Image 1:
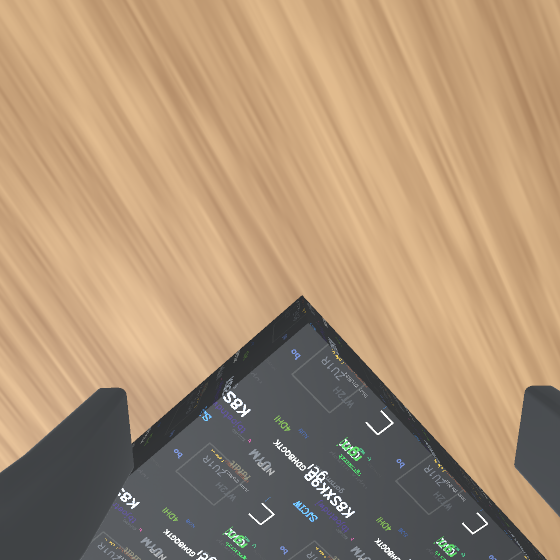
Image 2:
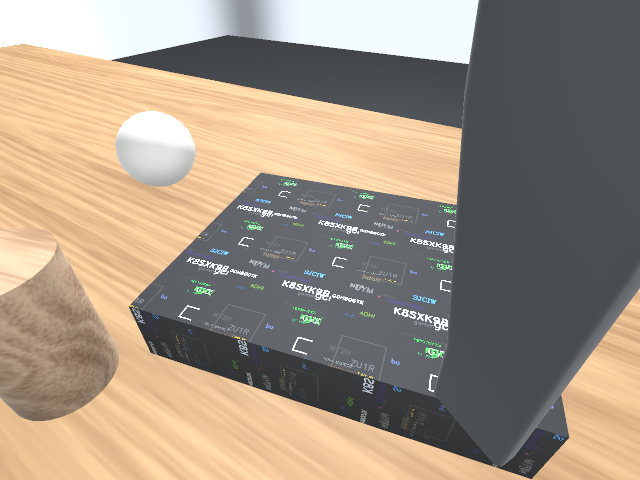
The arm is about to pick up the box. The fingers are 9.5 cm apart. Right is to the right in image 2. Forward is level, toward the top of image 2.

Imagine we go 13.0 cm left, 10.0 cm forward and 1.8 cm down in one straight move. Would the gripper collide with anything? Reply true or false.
false
